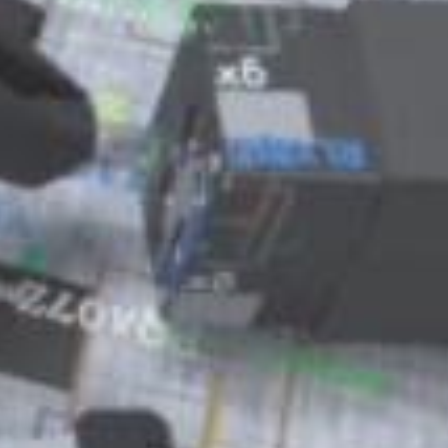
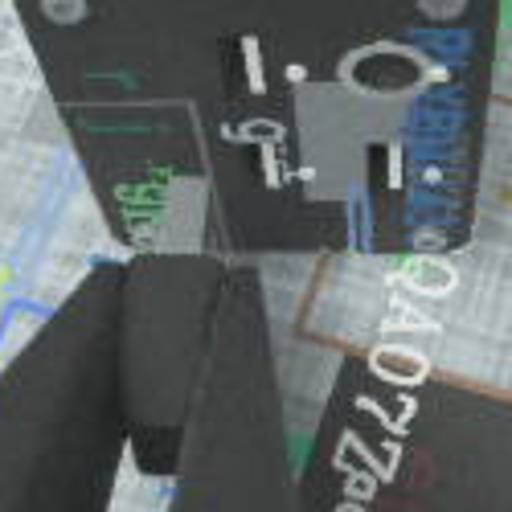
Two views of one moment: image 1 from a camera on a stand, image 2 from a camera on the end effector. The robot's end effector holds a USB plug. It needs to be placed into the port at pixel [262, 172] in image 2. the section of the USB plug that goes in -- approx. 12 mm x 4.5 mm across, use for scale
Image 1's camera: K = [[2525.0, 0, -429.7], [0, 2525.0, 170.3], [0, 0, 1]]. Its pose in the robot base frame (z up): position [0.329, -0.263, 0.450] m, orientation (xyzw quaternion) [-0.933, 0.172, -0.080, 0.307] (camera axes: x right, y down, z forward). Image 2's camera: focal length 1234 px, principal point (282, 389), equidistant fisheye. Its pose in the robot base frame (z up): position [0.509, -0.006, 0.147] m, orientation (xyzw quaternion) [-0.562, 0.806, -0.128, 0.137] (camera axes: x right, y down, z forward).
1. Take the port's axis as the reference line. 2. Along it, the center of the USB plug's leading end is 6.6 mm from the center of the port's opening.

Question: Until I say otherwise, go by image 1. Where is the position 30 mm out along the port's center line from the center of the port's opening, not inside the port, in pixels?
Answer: (26, 178)
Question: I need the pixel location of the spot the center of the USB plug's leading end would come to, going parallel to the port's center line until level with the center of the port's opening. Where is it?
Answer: (166, 149)
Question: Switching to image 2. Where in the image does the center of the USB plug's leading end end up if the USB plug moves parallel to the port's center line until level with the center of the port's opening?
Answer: (199, 159)
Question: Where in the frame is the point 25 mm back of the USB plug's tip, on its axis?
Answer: (168, 407)
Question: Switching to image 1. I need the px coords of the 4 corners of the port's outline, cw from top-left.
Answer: (172, 157), (175, 175), (162, 209), (159, 191)
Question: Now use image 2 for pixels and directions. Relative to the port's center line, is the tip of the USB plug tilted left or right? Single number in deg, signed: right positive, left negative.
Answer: +1
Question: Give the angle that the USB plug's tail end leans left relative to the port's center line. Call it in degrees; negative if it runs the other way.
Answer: +1
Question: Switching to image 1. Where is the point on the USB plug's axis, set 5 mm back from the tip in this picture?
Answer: (113, 145)
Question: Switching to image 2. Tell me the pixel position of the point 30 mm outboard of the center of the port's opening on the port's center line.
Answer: (245, 420)
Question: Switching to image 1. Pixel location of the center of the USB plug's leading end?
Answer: (135, 148)
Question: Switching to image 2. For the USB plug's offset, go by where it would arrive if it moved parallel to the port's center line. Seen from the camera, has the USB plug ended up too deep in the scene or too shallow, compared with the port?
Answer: Too shallow
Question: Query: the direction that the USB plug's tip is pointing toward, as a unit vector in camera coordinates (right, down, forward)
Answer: [0.06, -0.86, 0.50]
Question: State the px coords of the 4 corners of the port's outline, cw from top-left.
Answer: (235, 143), (278, 143), (286, 198), (247, 198)
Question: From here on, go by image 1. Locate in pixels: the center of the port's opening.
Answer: (167, 183)
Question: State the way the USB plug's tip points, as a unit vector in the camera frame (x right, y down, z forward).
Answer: [0.98, 0.13, 0.16]
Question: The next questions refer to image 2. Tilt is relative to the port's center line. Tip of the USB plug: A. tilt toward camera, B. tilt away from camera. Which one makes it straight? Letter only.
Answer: A
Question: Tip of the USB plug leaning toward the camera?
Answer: No
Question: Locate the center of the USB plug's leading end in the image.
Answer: (194, 210)
